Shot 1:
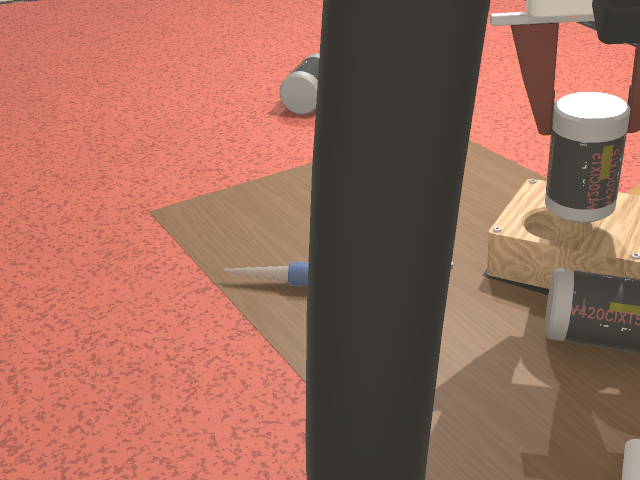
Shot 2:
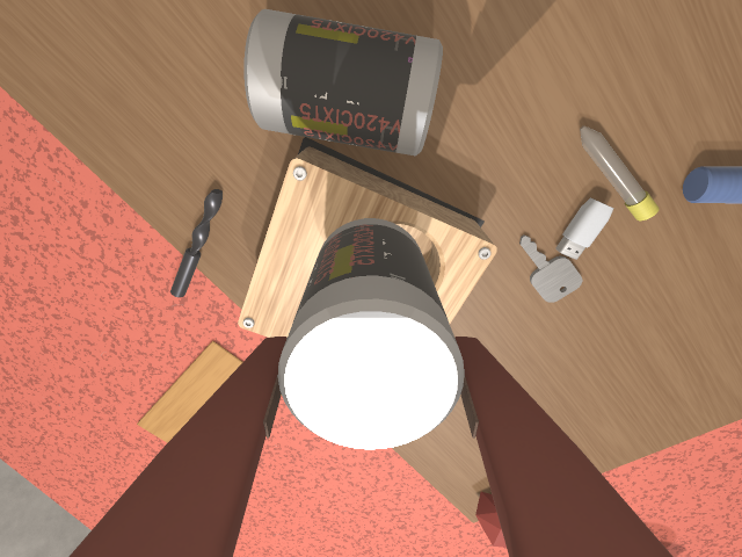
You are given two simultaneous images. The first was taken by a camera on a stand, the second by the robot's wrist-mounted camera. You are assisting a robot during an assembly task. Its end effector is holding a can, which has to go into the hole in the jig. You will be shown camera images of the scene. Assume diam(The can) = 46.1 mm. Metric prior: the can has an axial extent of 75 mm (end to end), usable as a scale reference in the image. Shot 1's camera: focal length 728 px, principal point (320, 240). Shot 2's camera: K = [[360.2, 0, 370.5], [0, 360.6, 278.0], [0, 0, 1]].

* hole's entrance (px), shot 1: (558, 223)
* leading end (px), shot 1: (579, 206)
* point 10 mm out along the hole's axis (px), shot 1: (559, 210)
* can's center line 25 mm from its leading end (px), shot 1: (583, 174)
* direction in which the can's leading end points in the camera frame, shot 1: [0.09, 0.83, 0.55]
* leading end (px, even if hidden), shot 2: (370, 269)
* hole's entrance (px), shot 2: (393, 270)
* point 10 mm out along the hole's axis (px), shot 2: (394, 280)
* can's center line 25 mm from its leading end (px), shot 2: (370, 295)
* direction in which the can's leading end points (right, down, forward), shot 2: [0.00, -0.41, 0.91]
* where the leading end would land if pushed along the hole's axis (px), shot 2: (370, 251)
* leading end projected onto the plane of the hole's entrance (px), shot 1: (576, 229)
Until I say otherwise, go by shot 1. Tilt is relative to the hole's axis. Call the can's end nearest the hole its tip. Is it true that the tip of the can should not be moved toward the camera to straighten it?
No
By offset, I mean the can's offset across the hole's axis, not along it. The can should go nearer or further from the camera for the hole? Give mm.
Further, 7.6 mm.
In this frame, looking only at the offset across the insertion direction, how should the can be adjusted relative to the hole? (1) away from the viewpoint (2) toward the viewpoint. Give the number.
1
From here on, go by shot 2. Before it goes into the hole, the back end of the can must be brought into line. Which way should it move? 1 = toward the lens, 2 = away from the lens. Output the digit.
2
